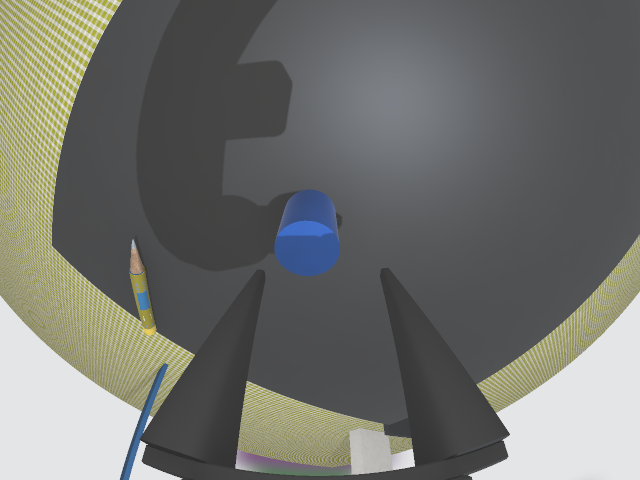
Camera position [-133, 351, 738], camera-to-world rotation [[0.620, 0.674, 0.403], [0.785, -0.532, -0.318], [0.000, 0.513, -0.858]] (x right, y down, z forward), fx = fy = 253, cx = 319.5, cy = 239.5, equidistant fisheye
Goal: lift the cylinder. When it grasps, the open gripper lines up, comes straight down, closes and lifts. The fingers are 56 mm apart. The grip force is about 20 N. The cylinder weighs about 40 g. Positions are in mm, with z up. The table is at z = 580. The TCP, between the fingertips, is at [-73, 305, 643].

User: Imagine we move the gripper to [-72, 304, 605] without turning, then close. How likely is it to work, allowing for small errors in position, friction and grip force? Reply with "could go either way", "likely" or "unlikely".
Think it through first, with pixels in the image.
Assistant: Open fingertips: [276, 237] and [367, 235]
Their height above the table: 25 mm
Way in: clear.
The fingers overlap it by 21 mm from their tips.
Width at the pads: 34 mm
Once gripped, the pads press on it head-on.
Weight: about 40 g
Center of mass: [308, 229], 4 mm horizontally from the middle of where it's gripped
The pads can hold that.
Answer: likely

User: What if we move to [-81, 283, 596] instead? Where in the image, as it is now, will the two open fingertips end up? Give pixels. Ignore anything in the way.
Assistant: [246, 237] and [331, 236]

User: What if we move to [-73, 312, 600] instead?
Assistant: [286, 224] and [377, 223]

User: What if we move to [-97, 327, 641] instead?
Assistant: [263, 210] and [394, 208]

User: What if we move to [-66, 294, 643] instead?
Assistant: [260, 292] and [369, 291]

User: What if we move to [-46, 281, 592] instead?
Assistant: [280, 269] and [357, 268]

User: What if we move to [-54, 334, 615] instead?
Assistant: [334, 238] and [427, 237]

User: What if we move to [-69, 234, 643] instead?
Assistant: [196, 327] and [279, 333]
